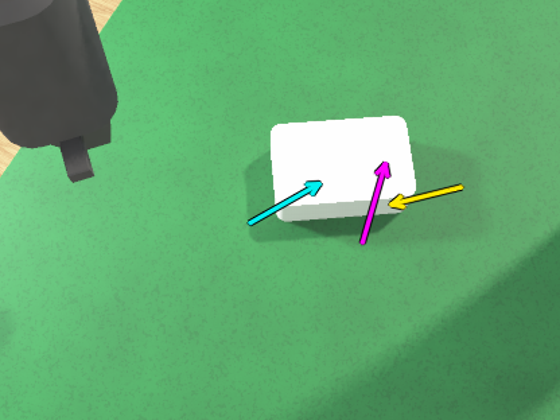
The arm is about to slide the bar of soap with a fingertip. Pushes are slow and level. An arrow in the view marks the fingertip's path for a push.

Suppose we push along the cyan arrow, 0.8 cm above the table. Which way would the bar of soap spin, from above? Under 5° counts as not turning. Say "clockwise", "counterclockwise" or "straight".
straight
